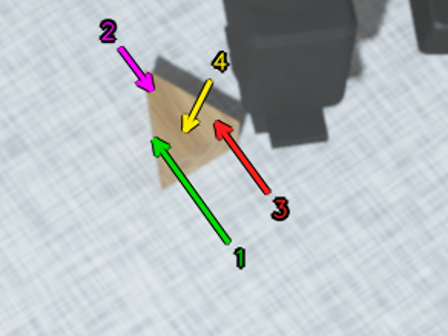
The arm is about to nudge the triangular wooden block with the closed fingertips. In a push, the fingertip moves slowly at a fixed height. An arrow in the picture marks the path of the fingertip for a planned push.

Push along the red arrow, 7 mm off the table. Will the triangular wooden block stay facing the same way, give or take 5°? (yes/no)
no
